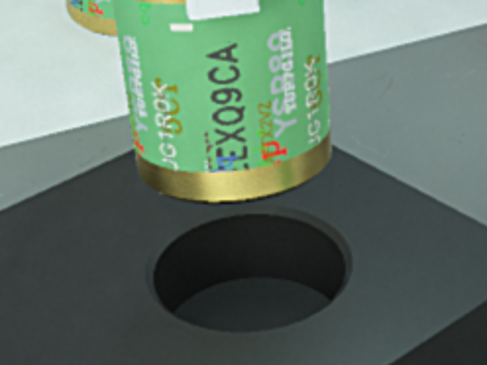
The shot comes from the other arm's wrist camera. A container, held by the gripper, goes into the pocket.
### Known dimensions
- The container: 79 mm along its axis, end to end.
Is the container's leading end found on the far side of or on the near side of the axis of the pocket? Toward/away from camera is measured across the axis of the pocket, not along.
Far side
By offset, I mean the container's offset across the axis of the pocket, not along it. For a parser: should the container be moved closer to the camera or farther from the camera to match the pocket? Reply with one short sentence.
It should be moved closer to the camera.
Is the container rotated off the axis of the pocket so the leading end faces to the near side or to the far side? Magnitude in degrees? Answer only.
8° to the near side
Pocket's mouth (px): (247, 263)
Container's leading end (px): (234, 163)
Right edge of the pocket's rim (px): (344, 255)
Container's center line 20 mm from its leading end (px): (227, 95)
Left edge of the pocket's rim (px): (152, 271)
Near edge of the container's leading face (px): (237, 203)
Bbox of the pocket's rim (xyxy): [152, 208, 344, 326]
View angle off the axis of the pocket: 52°
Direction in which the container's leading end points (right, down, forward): [0.11, 0.88, 0.46]
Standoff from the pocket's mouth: 27 mm
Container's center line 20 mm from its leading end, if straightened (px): (228, 99)
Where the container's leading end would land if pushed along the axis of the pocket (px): (241, 241)
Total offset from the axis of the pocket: 11 mm
